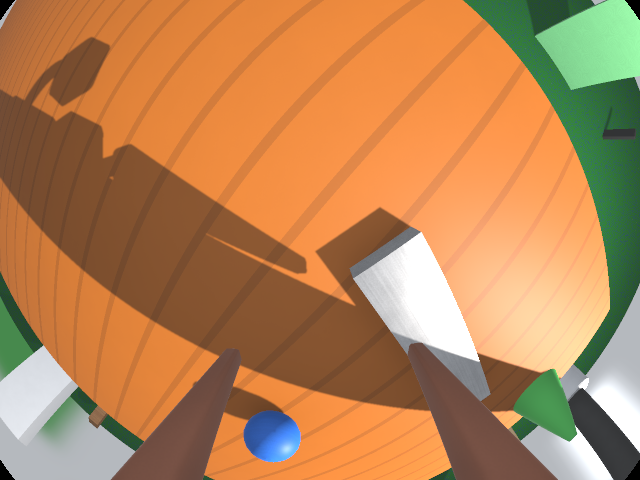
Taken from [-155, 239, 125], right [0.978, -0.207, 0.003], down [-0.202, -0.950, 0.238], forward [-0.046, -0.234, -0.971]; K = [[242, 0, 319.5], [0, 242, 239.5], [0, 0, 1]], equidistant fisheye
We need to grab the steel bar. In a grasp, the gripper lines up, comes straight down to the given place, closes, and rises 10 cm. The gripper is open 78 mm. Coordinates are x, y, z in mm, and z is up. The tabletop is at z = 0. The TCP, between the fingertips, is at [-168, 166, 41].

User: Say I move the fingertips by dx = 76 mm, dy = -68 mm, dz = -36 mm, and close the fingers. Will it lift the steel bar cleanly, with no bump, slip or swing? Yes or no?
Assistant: No

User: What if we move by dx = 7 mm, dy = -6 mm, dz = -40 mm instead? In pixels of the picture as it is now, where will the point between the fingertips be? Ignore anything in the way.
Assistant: [336, 317]

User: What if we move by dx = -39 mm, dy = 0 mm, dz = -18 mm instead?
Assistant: [252, 343]

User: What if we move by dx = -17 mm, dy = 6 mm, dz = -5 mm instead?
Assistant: [286, 345]
